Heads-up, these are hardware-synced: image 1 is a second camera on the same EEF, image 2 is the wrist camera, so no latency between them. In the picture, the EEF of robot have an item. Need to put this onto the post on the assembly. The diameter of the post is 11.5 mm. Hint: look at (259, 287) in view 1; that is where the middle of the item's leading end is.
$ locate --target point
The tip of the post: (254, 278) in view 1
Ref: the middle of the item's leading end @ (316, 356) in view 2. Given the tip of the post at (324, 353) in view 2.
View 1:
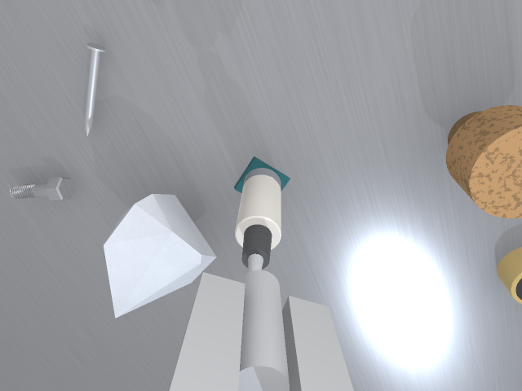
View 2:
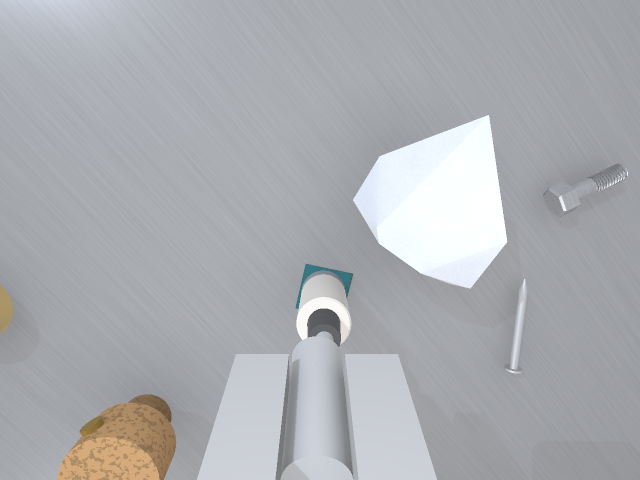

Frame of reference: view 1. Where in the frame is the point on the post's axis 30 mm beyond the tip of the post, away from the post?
(247, 358)
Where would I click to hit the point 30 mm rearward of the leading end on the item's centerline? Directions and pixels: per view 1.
(259, 356)
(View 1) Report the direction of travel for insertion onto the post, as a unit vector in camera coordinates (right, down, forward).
[0.05, -0.52, 0.85]
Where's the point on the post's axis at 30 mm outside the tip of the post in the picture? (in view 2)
(325, 410)
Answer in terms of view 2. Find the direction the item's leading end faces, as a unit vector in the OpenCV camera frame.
[0.00, -0.35, 0.94]
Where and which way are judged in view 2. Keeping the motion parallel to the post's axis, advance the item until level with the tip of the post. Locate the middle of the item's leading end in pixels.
(317, 352)
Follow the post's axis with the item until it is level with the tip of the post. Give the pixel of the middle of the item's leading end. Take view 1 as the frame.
(259, 280)
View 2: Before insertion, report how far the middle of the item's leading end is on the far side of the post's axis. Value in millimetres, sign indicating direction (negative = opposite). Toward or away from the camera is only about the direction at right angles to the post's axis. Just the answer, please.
0
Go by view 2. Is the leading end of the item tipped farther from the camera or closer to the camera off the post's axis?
Closer
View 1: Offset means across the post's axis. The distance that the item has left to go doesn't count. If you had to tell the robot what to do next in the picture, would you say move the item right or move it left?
I'd say move it left.
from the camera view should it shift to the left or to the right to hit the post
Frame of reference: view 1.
to the left
